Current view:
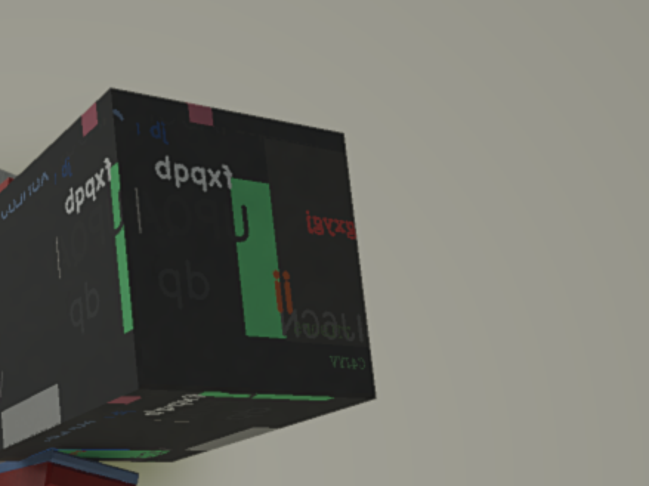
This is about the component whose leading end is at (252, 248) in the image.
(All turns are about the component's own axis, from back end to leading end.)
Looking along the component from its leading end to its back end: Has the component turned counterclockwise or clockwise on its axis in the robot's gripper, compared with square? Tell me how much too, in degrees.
Counterclockwise, 14°

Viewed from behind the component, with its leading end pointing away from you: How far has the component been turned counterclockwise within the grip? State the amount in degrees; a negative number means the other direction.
-14

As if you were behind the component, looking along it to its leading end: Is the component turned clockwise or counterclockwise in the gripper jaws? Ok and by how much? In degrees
Clockwise, 14°
